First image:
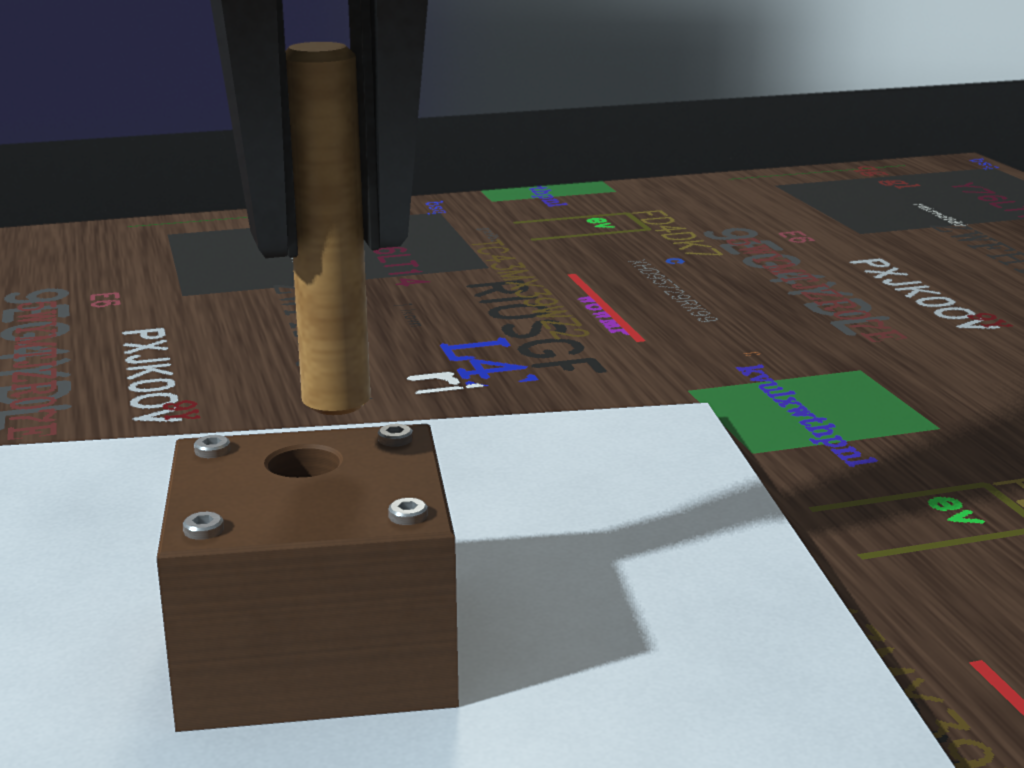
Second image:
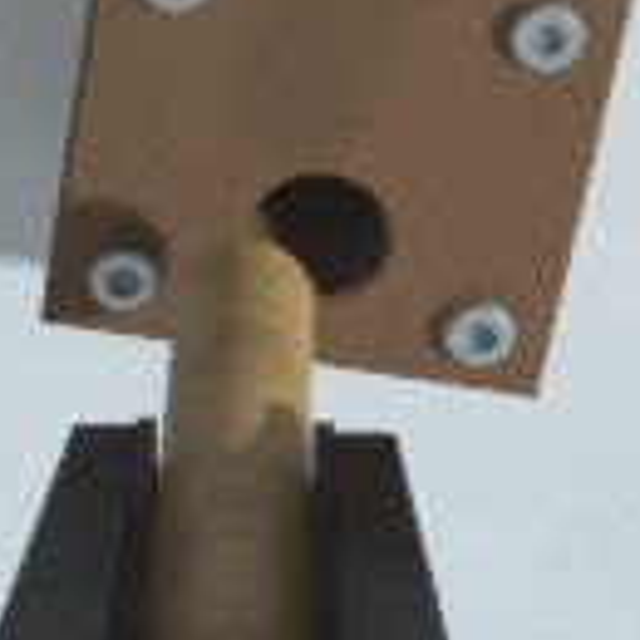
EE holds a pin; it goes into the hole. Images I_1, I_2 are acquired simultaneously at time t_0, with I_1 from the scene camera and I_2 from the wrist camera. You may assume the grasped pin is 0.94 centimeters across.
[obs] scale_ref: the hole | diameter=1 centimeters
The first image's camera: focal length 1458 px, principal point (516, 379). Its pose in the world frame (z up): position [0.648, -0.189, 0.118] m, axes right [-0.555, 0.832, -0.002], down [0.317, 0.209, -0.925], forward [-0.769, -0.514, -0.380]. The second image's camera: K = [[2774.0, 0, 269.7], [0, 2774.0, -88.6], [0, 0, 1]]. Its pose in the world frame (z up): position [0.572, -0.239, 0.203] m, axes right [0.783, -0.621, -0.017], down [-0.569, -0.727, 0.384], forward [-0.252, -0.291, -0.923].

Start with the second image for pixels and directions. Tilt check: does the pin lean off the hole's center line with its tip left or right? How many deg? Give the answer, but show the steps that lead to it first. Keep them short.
Tip at (244, 291)
30 mm back along its center line: (230, 553)
If it were straight, that would be at (230, 553)
The difference has a component of 0.0 px right
At about 17.09 px/mm, that's 0.0 / 17.09 = 0.0 mm
Its tail end leans asin(0.0 / 30) = 0° that way
=> 0°
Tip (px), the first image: (336, 404)
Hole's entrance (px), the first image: (303, 460)
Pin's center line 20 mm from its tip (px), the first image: (329, 266)
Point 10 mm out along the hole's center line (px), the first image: (299, 394)
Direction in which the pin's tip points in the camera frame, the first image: [0.00, 0.93, 0.38]
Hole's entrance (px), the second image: (317, 238)
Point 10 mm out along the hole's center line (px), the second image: (317, 311)
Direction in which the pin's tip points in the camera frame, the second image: [0.02, -0.38, 0.92]
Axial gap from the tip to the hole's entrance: 7.8 mm
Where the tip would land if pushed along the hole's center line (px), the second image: (246, 235)
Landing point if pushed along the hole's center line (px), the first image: (339, 456)
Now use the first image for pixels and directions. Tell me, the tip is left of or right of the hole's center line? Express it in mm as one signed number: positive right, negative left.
5.0
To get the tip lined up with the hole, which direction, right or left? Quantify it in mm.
5.0 mm left
